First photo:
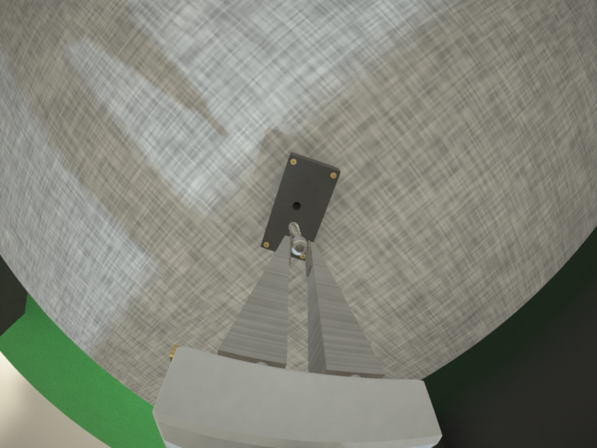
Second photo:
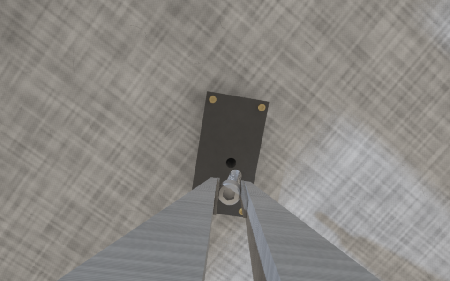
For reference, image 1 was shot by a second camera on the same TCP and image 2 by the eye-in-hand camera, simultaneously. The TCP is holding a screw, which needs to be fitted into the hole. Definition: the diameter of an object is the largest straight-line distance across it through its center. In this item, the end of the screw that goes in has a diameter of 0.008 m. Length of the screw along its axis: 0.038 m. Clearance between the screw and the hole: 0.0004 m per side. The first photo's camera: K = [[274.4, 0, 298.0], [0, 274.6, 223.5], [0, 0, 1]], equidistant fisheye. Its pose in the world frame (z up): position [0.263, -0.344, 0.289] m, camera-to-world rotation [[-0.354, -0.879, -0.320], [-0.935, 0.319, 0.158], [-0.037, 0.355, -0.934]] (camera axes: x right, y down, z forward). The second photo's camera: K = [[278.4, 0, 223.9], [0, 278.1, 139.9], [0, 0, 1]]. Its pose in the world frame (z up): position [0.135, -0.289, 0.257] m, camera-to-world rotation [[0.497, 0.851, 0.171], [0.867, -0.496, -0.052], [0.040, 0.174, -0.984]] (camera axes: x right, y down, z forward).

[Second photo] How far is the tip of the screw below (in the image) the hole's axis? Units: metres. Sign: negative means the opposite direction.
-0.003
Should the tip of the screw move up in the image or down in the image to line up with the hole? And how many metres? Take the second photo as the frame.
Down, 0.003 m
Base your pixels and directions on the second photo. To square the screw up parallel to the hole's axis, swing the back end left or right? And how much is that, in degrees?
Right, 10°
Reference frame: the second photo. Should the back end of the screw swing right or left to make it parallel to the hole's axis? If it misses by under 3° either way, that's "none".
Right
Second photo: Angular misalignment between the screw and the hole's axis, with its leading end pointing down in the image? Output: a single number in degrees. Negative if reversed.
1
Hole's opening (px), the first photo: [296, 206]
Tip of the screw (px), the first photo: [293, 226]
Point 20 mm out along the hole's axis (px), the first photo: [295, 212]
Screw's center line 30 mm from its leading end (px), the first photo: [298, 243]
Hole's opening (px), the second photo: [231, 162]
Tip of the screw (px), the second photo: [235, 175]
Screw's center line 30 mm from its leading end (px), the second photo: [230, 189]
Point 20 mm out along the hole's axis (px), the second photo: [232, 169]
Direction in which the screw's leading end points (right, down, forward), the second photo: [0.14, -0.15, 0.98]
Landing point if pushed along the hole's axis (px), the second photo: [231, 158]
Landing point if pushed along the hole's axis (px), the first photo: [295, 209]
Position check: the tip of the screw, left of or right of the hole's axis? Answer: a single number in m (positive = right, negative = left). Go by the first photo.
0.000
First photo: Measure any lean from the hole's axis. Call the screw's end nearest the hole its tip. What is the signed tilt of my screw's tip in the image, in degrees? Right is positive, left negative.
-10°
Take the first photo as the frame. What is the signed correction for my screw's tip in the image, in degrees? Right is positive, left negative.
10°
